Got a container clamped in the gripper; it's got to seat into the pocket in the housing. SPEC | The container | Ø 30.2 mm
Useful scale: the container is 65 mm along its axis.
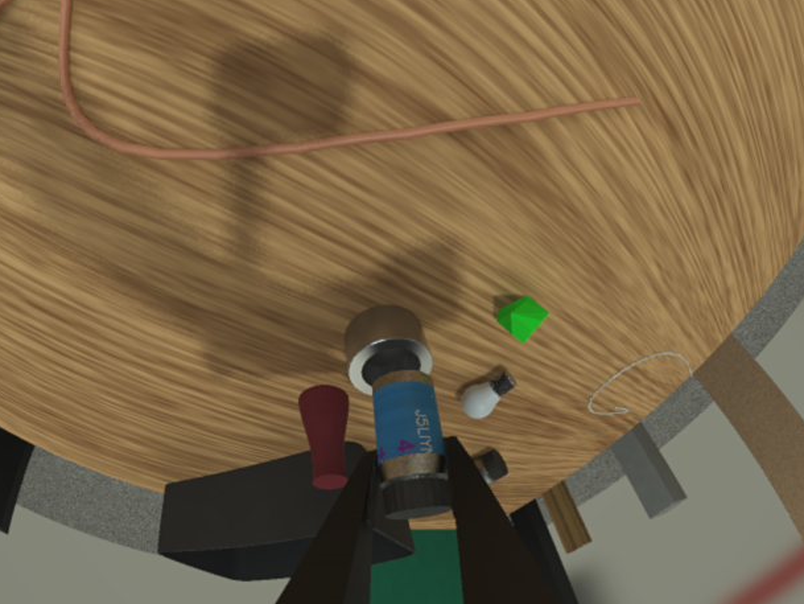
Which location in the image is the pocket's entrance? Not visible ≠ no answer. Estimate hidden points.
[391, 370]

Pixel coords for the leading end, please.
[402, 382]

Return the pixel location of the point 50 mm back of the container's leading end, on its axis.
[415, 480]

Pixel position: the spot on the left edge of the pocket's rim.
[362, 377]

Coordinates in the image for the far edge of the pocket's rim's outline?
[396, 388]

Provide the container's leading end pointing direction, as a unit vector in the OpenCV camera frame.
[-0.12, -0.75, 0.65]

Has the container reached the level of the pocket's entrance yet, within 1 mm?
no

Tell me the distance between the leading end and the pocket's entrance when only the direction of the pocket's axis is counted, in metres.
0.0104 m

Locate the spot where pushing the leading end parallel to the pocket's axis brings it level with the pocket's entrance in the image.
[398, 367]

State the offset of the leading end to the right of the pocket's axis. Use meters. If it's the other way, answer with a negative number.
0.0038

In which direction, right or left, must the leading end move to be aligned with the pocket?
left

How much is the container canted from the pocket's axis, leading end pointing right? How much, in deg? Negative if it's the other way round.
6

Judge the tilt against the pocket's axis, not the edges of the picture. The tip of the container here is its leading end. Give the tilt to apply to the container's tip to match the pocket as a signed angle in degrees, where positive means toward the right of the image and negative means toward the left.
-6°

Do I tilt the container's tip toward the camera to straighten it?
No.

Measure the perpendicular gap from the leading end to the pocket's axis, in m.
0.0039 m
